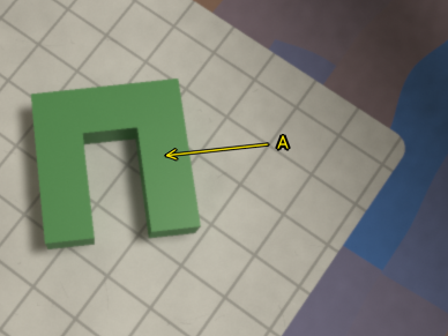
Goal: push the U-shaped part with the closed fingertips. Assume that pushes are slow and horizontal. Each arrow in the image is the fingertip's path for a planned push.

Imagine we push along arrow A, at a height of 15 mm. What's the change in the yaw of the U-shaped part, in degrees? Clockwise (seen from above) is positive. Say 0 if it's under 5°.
0

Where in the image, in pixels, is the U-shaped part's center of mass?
[112, 156]

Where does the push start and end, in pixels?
From [267, 144] to [166, 155]
